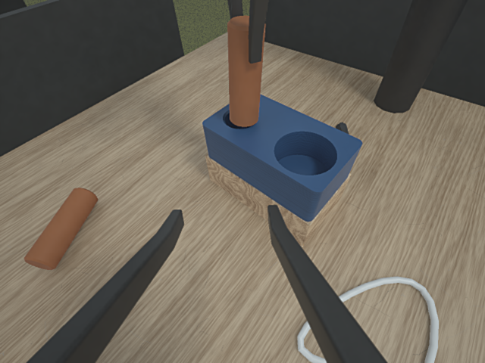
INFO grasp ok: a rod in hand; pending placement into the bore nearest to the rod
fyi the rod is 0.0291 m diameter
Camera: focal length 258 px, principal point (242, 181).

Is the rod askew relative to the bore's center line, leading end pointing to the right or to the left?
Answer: Left
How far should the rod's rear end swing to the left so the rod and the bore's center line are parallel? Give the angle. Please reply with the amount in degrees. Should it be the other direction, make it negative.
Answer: 3.0
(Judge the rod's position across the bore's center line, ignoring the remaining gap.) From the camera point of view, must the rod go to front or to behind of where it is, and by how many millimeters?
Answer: To behind, 8 mm
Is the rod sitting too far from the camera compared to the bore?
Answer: No
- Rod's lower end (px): (244, 119)
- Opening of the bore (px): (240, 117)
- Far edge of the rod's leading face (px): (243, 112)
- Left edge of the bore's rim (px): (224, 118)
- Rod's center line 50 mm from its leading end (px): (245, 71)
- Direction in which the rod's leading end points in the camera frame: [-0.02, 0.66, 0.75]
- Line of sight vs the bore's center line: 52.6 degrees
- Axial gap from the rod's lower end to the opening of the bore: 3 mm
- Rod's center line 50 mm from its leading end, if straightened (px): (242, 72)
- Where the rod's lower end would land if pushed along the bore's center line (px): (244, 122)
